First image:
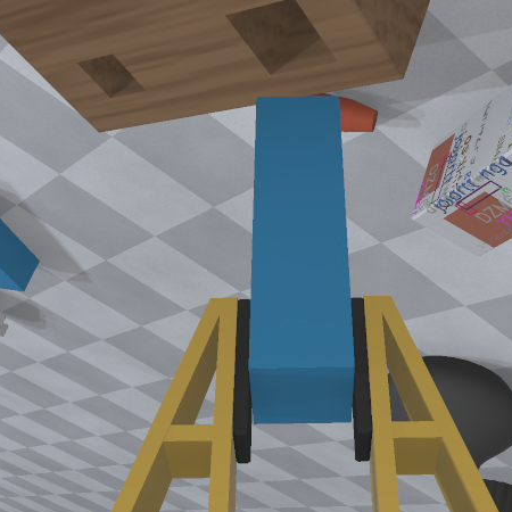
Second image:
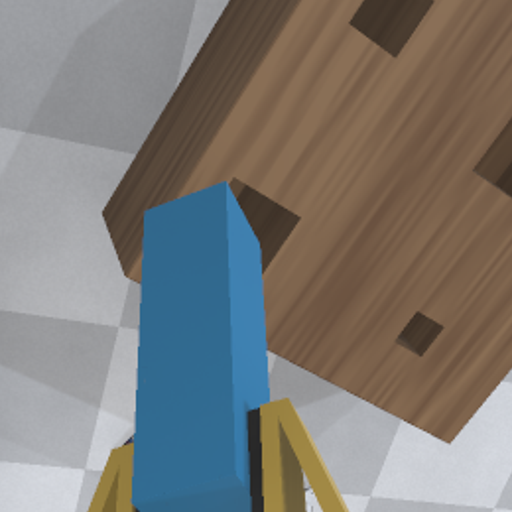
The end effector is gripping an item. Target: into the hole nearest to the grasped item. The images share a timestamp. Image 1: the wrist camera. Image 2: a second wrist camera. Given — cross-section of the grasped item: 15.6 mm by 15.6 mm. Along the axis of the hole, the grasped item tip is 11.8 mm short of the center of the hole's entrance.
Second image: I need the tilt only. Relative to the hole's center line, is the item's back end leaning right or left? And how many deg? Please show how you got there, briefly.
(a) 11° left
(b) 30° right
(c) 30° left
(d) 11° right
Tip at [203, 227]
50 mm back along its center line: [205, 448]
If it were straight, that would be at [279, 359]
The difference has a component of 66.7 px left
At about 6.82 px/mm, that's 66.7 / 6.82 = 9.8 mm
Its back end leans asin(9.8 / 50) = 11° that way, so its tip points right
Answer: a
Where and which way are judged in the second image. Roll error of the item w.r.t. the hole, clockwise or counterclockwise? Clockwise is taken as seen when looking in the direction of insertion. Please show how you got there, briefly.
Across its tip, its midline runs from [164, 242] to [243, 213]
Matched to the hole, that would run from [178, 255] to [229, 199]
So it's rolled about 30° clockwise
Answer: Clockwise
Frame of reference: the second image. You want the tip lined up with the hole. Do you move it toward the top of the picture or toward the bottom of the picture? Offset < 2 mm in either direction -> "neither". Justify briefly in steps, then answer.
Tip at [203, 227], hole at [244, 233]
Gap along the axis ≈ 11.8 mm
Pushed straight in, it lands at [190, 205]
Its miss has a component of 32.9 px toward the top of the picture
Scale that way ≈ 4.99 px/mm
Offset = 32.9 / 4.99 = 6.6 mm
Answer: Down
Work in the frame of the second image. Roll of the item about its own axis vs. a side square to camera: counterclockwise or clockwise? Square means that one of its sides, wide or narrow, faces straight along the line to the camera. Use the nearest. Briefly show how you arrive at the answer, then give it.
Across its tip, its midline runs from [164, 242] to [243, 213]
Square to the camera, that would run from [159, 228] to [246, 227]
So it's rolled about 24° counterclockwise
Answer: Counterclockwise
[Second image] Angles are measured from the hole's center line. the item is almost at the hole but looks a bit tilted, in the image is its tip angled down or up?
its tip is angled up.
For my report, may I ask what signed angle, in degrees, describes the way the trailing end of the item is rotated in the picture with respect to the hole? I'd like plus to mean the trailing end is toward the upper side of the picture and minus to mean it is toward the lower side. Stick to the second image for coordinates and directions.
-18°
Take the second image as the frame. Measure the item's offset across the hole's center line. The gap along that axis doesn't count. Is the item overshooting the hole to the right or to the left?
left
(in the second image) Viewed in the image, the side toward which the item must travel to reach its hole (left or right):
Right
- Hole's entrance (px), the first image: [281, 38]
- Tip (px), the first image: [298, 128]
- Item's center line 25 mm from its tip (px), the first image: [299, 220]
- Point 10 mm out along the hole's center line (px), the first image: [264, 77]
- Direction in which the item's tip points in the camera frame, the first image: [-0.02, -0.78, 0.63]
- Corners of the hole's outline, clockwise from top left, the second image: [233, 176], [301, 217], [254, 286], [186, 249]
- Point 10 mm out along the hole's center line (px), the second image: [257, 253]
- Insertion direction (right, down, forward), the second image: [-0.22, -0.53, 0.82]
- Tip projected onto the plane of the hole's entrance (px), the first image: [316, 83]
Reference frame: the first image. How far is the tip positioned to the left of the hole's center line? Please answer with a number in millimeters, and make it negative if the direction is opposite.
-9.5
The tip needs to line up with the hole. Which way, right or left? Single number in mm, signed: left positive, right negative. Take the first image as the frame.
9.5
